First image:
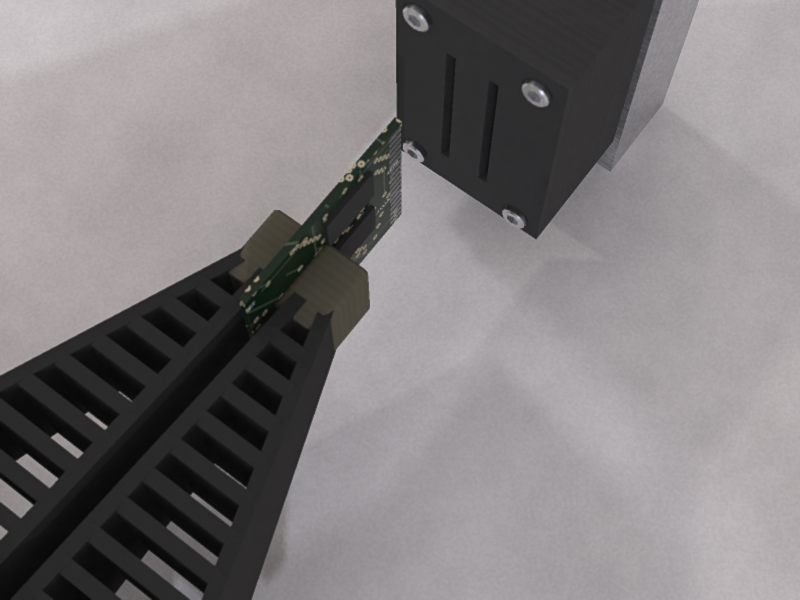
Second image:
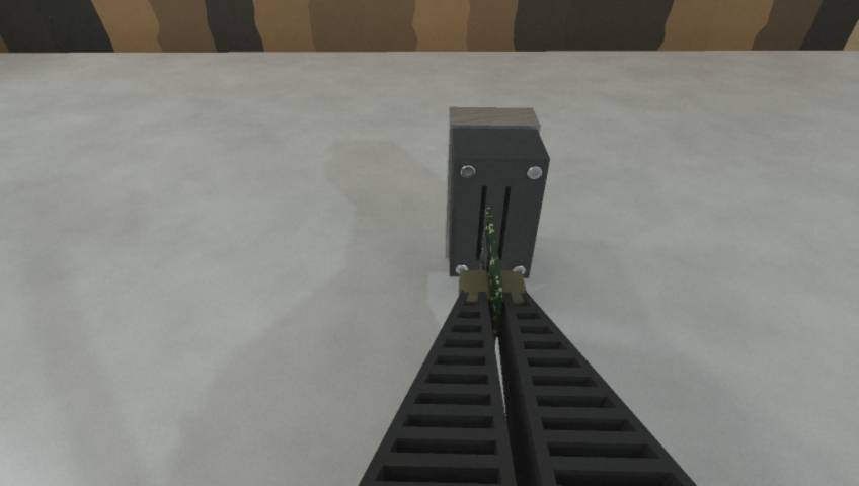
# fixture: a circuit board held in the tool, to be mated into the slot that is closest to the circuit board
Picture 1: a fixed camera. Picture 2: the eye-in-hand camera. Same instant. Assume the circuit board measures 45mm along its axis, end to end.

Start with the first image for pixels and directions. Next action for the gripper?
It's lined up and straight, so slide it straight in.
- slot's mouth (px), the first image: [447, 109]
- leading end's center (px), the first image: [399, 168]
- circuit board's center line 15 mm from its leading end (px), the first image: [351, 224]
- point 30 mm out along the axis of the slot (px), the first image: [354, 219]
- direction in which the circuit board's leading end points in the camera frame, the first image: [0.60, -0.74, 0.30]
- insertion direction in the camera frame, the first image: [0.60, -0.74, 0.30]
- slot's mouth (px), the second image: [481, 225]
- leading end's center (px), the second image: [484, 248]
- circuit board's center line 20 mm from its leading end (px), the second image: [488, 281]
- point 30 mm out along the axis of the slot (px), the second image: [486, 270]
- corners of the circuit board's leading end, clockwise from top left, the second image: [486, 207], [490, 208], [482, 283], [479, 283]
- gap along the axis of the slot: 16 mm
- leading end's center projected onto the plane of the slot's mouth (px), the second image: [481, 225]
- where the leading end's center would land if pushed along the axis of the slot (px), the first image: [448, 109]
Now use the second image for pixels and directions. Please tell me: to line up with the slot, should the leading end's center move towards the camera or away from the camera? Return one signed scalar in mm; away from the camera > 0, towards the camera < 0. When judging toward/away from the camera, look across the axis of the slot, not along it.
0
